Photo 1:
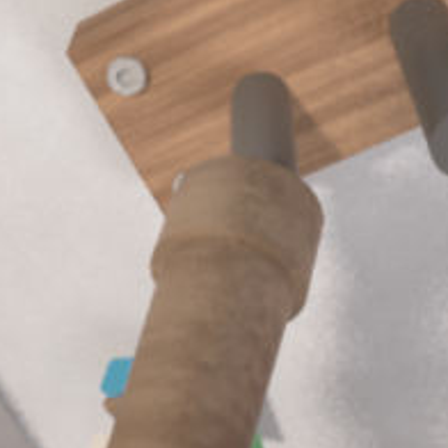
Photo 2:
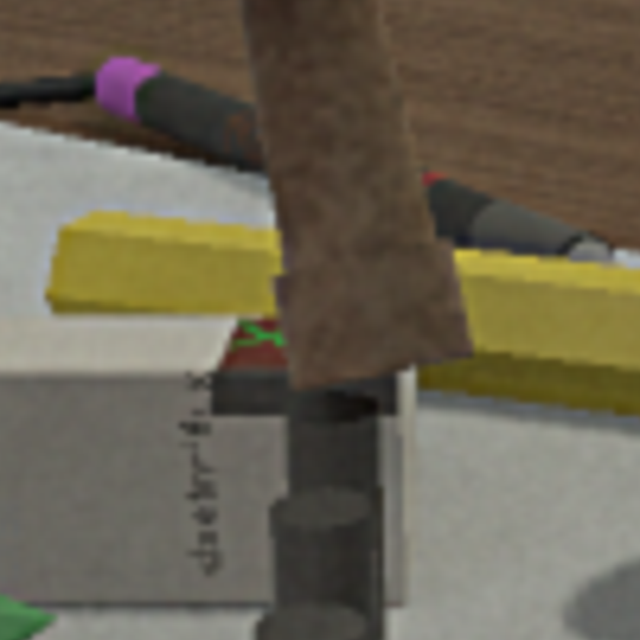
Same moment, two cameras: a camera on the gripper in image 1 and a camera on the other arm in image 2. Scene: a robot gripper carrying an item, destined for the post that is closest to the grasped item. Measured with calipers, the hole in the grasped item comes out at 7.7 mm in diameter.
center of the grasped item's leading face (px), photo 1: (248, 208)
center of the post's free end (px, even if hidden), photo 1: (265, 229)
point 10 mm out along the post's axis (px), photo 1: (267, 288)
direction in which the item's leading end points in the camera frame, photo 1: [0.28, -0.75, 0.60]
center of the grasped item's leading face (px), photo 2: (384, 374)
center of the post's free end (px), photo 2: (331, 407)
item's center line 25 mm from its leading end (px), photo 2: (317, 45)
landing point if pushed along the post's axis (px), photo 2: (385, 407)
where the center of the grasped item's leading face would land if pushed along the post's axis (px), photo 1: (248, 195)

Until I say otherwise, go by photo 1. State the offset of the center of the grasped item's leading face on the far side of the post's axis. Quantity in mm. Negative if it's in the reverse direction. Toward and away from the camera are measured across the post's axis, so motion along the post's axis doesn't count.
-3.8

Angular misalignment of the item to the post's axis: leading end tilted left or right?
right

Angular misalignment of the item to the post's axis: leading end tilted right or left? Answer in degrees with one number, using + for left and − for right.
-13

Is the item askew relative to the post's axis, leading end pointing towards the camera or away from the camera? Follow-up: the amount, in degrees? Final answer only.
towards, 17°

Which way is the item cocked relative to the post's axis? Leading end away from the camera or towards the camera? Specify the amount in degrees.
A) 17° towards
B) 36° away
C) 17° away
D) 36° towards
A

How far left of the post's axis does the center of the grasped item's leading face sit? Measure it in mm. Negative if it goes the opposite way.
1.5

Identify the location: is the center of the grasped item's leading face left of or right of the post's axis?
left

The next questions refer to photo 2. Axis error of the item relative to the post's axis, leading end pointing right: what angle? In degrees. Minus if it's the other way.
9

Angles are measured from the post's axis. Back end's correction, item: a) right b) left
a
